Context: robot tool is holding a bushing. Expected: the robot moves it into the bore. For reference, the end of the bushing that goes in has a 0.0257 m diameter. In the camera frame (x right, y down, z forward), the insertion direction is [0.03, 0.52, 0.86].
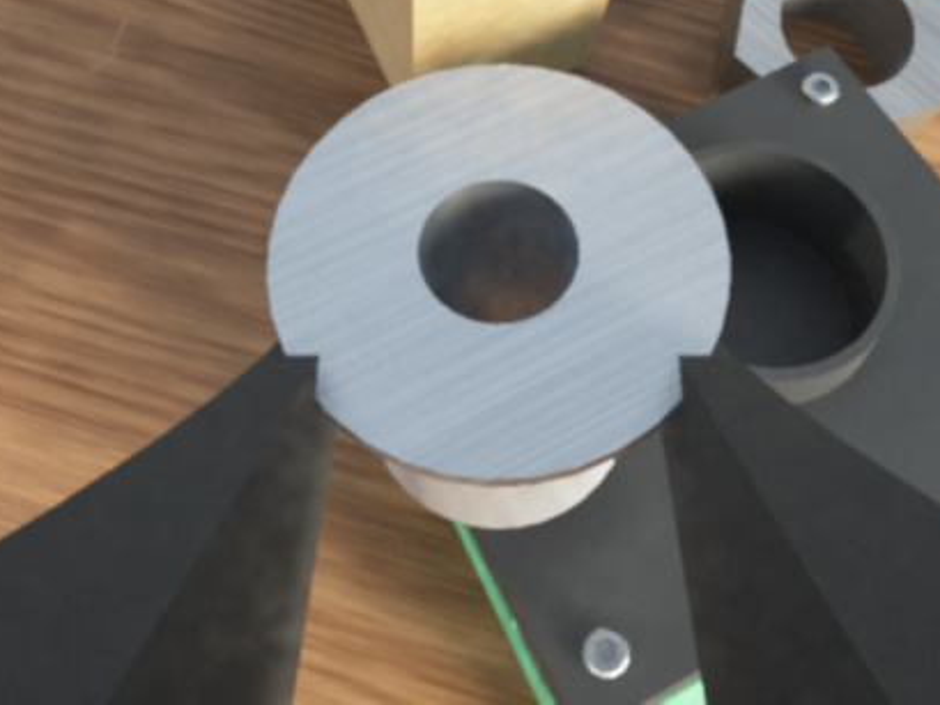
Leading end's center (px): (498, 395)
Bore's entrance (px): (764, 253)
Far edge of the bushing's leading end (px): (527, 282)
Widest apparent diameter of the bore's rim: 249 px
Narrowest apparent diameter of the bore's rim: 212 px
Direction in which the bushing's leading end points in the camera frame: [0.00, 0.53, 0.85]
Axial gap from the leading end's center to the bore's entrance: 4 mm
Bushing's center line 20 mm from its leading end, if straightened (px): (491, 317)
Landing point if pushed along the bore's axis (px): (500, 408)
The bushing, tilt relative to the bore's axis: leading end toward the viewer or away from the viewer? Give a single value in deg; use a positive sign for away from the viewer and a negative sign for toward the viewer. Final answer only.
-2
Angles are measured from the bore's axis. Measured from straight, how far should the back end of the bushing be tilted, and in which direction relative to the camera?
2°, toward the camera
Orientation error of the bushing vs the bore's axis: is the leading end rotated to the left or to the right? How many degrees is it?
1° left
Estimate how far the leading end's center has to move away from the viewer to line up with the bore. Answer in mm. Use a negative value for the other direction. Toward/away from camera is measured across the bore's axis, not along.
23
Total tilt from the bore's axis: 2°
